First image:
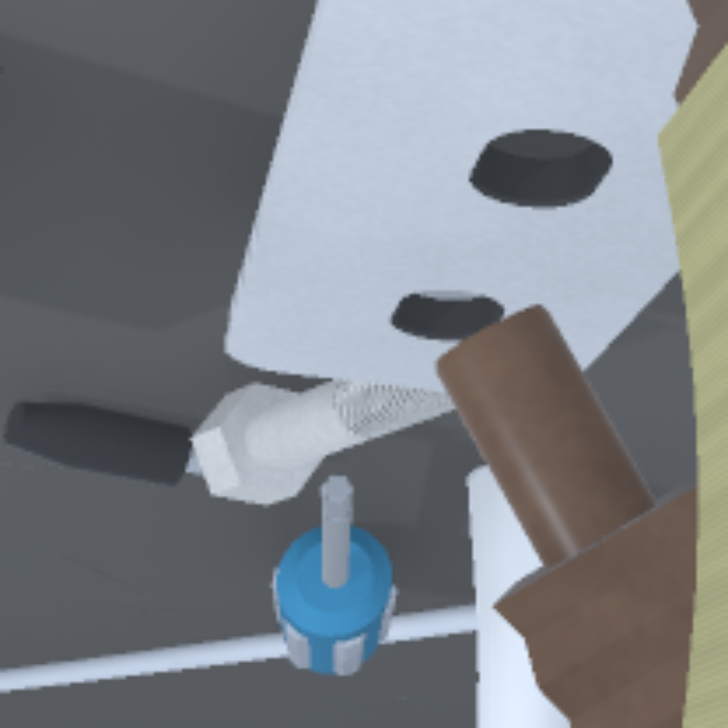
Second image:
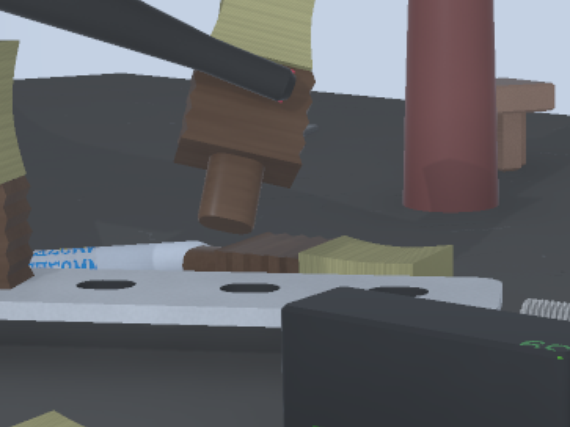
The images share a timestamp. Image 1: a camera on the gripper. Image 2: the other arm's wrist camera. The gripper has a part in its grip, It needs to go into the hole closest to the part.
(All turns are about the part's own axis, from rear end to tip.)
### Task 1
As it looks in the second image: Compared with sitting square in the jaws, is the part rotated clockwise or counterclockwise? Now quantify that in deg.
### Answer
counterclockwise, 7.2°
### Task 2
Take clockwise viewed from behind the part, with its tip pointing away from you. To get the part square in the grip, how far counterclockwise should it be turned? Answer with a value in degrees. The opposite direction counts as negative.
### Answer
+7.2
